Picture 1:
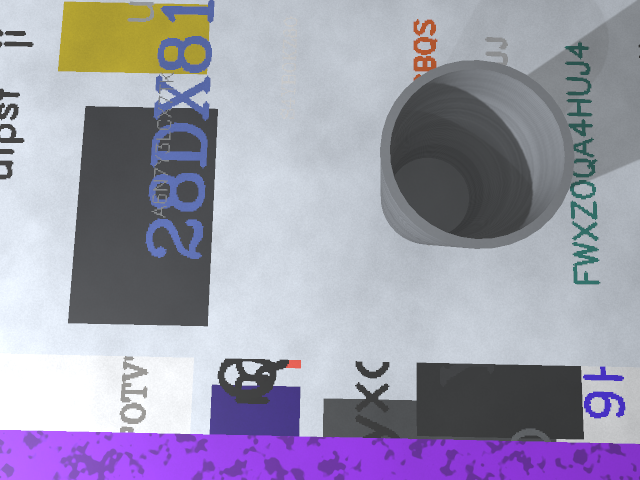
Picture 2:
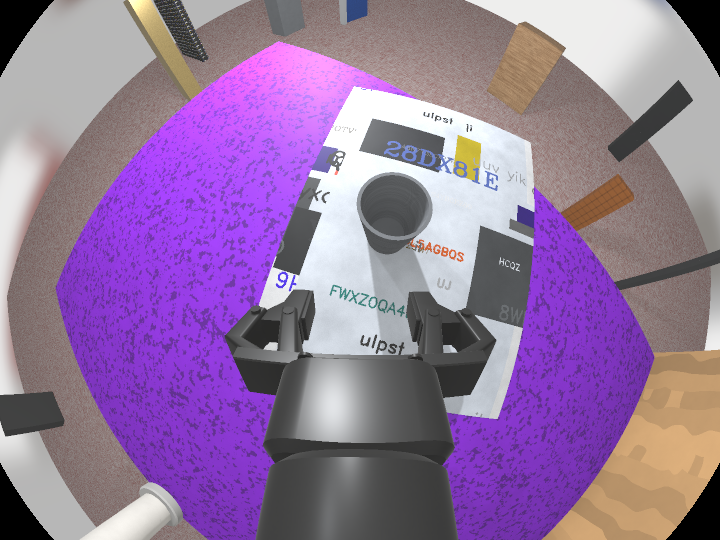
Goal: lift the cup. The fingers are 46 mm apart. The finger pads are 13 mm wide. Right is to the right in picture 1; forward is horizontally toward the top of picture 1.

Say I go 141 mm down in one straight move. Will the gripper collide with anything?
No
